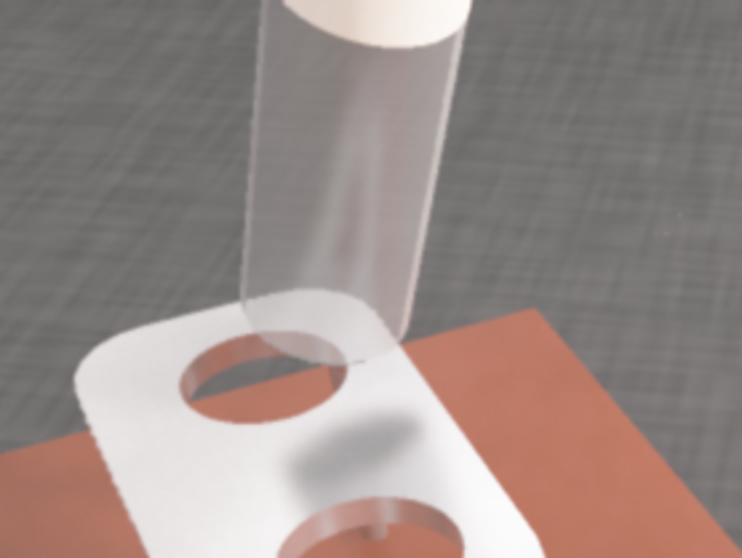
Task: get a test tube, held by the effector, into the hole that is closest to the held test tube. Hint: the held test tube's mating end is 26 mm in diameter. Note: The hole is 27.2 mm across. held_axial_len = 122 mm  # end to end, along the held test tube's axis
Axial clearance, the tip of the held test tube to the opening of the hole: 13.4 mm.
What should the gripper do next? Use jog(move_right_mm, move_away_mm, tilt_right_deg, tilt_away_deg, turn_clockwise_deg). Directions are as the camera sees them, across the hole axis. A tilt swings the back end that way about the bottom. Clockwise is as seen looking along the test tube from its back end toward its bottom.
jog(-11.7, 4.4, -13, 16, 0)
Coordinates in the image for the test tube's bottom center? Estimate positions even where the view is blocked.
[325, 308]
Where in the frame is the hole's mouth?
[264, 375]
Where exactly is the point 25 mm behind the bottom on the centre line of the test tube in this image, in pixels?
[341, 188]
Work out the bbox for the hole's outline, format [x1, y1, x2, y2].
[179, 330, 348, 424]
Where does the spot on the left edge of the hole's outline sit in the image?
[179, 389]
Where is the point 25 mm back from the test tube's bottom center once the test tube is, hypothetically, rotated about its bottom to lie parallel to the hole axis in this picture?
[296, 163]
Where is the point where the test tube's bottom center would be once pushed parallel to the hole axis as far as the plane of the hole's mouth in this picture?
[339, 378]
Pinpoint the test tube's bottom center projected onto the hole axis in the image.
[247, 305]
